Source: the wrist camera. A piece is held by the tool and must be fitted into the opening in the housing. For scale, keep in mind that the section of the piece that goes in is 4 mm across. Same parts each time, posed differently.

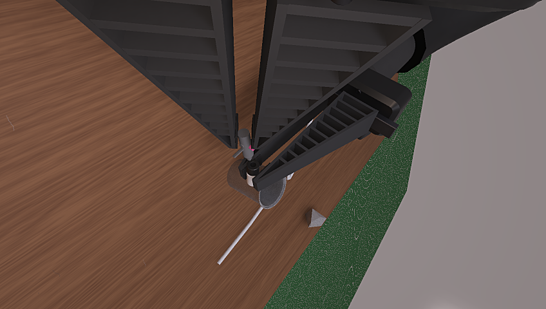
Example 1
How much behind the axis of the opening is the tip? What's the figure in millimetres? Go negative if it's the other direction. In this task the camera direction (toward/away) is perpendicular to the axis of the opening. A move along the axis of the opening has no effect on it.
2.4

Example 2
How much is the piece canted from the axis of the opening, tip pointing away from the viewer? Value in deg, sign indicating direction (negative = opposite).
0.0

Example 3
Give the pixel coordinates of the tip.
x=249, y=159

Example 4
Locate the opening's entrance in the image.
x=253, y=164

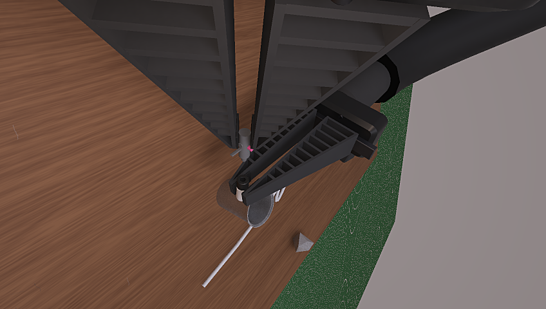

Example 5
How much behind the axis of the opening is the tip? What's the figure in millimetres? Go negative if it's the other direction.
1.2

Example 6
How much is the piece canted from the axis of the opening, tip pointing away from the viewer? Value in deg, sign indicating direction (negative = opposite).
3.3

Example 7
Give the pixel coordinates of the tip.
x=243, y=161

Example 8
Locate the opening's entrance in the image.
x=242, y=179

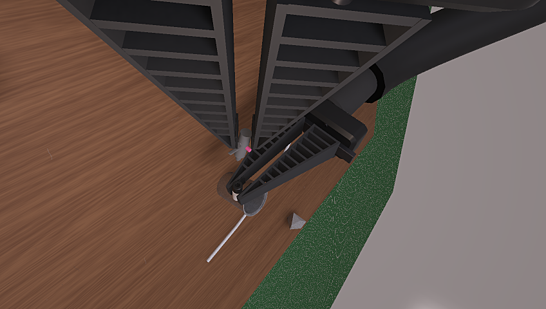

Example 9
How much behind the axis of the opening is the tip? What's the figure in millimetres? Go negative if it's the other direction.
-10.2

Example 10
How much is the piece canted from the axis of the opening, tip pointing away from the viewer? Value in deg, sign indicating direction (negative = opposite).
-2.7

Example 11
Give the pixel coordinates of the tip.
x=237, y=160

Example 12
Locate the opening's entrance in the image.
x=237, y=184

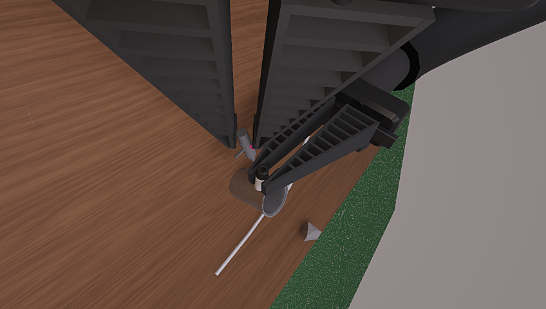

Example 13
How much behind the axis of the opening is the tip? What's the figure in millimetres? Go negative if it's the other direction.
-0.8

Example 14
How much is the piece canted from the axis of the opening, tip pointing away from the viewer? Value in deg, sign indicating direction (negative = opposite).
2.5

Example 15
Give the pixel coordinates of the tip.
x=253, y=160

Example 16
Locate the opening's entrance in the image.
x=262, y=168

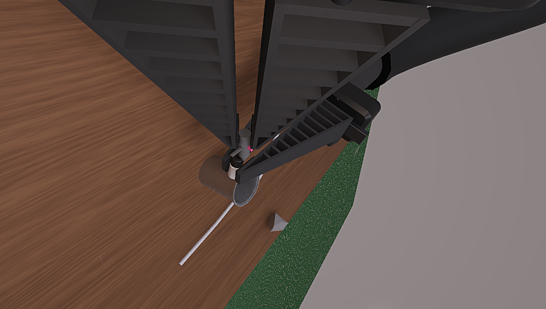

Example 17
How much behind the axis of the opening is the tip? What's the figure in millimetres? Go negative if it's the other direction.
-3.0

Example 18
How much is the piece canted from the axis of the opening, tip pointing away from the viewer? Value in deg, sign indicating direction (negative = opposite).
3.6

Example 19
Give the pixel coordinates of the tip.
x=243, y=159

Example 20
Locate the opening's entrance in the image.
x=238, y=156

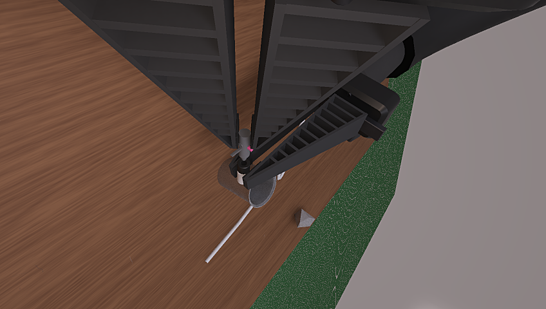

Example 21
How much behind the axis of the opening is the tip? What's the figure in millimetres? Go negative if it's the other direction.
0.0

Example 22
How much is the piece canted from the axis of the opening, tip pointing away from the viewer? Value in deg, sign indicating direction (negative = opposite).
0.0

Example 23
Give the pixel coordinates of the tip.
x=243, y=159

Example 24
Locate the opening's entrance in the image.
x=243, y=162

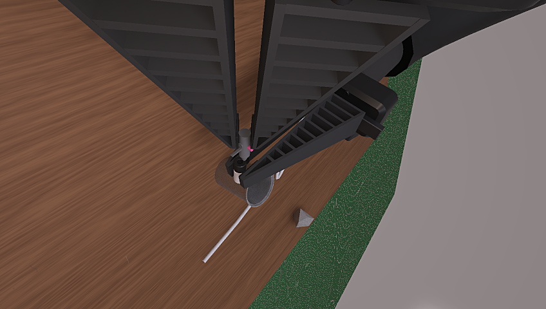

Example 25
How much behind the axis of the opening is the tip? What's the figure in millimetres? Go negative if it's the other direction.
0.1

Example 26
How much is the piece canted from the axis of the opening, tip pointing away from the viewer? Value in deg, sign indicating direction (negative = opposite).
0.0

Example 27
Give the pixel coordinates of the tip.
x=244, y=159

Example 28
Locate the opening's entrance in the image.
x=240, y=161

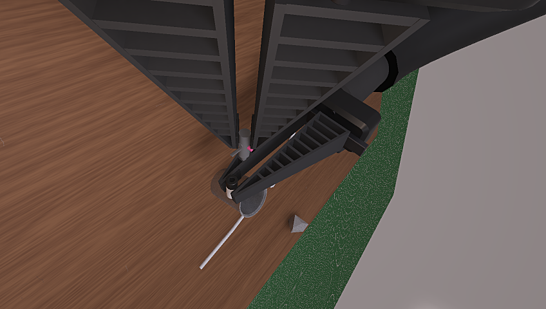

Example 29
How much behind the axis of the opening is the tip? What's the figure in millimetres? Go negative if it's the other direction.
2.7

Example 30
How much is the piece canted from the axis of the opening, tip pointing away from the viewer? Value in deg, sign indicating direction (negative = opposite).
0.0

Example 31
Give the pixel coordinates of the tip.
x=243, y=159

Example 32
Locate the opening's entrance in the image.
x=231, y=179
